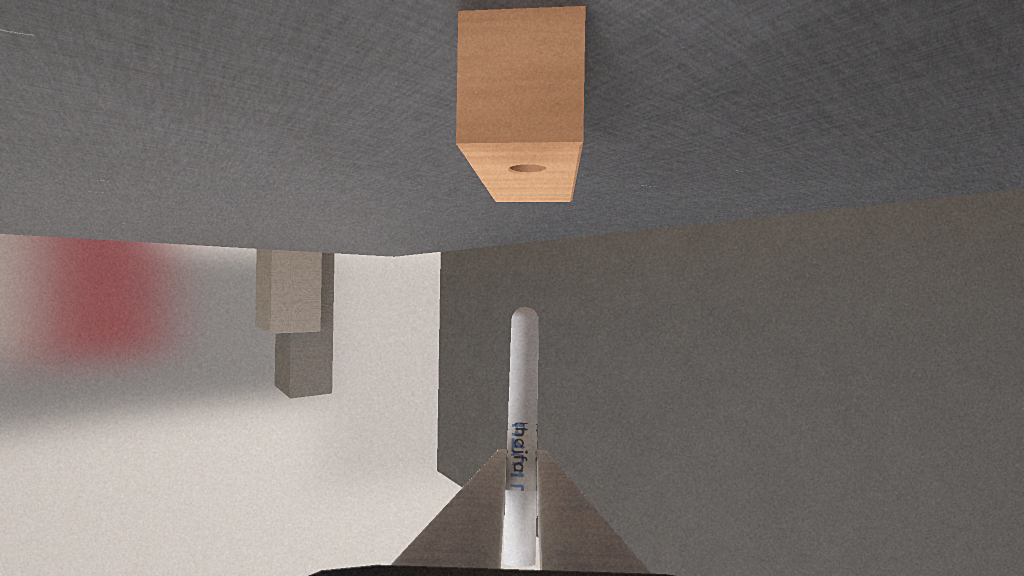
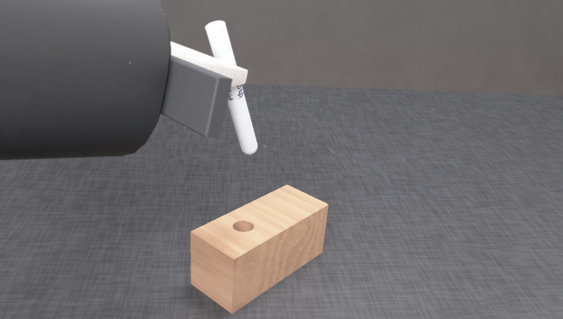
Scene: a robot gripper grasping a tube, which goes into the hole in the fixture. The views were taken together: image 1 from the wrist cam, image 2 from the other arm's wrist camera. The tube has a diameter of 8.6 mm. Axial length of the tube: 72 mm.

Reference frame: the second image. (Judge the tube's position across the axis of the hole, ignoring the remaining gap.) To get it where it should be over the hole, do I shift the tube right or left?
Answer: left
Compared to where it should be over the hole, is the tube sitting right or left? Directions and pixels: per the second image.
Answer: right
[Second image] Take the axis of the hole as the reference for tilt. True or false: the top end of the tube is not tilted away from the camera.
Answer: True
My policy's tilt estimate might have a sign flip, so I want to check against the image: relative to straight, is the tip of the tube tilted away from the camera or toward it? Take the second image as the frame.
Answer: The tip is tilted away from the camera.
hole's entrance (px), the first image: (527,169)
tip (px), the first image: (525,307)
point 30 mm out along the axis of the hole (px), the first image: (526,265)
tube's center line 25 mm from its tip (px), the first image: (523,386)
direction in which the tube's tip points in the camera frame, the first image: [0.03, -0.94, 0.35]
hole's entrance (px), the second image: (243,225)
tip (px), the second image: (250,152)
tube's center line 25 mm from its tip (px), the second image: (239,113)
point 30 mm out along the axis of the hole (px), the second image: (245,177)
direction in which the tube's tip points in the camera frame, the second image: [0.18, 0.75, 0.64]
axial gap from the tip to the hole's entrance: 43.6 mm
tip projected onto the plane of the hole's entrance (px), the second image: (247,223)
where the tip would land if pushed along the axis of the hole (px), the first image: (527,172)
